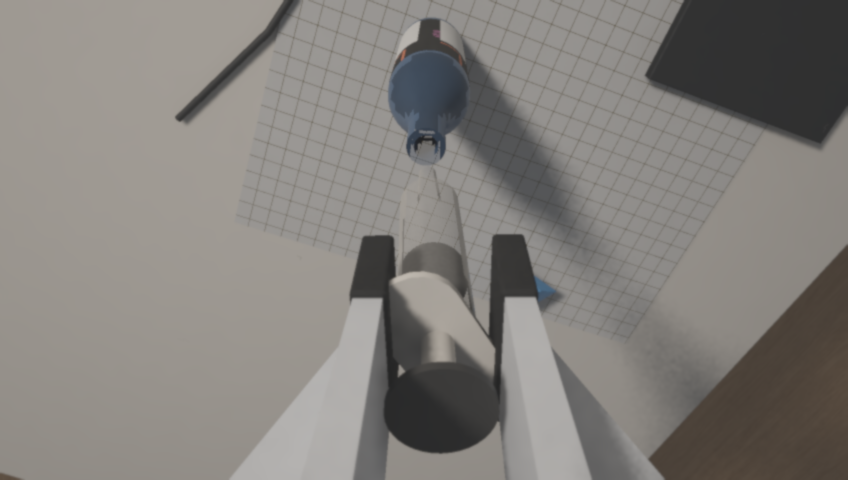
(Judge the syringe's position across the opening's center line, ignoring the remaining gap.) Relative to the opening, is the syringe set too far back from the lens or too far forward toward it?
Too far back from the lens, 3.4 mm.
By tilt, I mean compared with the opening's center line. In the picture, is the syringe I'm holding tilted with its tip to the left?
Yes
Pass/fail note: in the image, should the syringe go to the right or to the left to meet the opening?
To the left
